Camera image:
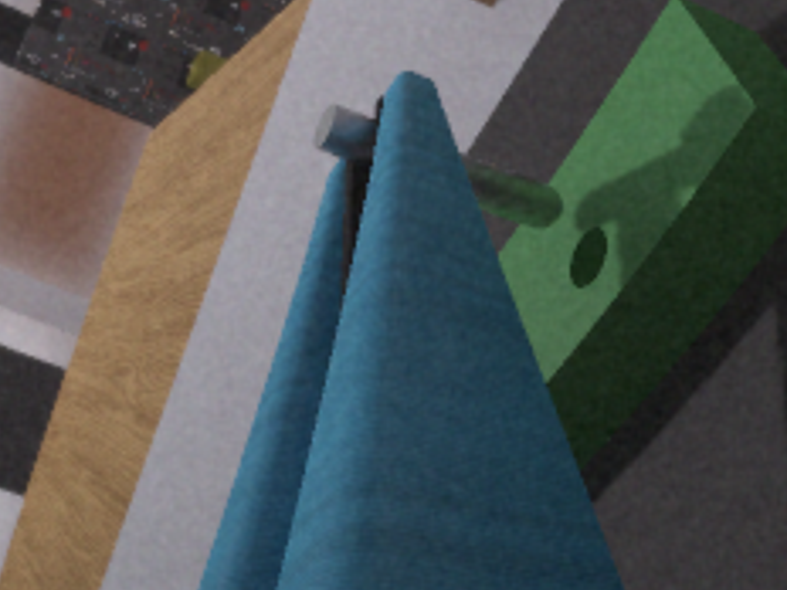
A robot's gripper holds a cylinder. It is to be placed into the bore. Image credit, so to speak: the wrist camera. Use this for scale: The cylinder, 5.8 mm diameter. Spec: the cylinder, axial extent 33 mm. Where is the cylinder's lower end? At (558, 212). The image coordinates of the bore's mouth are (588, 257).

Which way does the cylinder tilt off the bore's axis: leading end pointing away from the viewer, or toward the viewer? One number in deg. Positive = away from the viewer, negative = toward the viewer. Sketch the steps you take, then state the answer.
Leading end at (558, 212)
30 mm back along its center line: (346, 134)
If it were straight, that would be at (346, 134)
The difference has a component of 0.0 px toward the viewer
At about 2.4 px/mm, that's 0.0 / 2.4 = 0.0 mm
Its rear end leans asin(0.0 / 30) = 0° that way
=> 0
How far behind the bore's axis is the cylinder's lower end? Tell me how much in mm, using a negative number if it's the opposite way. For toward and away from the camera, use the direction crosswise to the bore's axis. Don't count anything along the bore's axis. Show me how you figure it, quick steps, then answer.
Leading end at (558, 212), bore at (588, 257)
Gap along the axis ≈ 2.3 mm
Pushed straight in, it lands at (573, 218)
Its miss has a component of 27.8 px away from the viewer
Scale that way ≈ 3.94 px/mm
Offset = 27.8 / 3.94 = 7.1 mm
=> +7.1
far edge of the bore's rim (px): (573, 252)
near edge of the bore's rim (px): (603, 263)
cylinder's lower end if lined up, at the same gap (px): (572, 252)
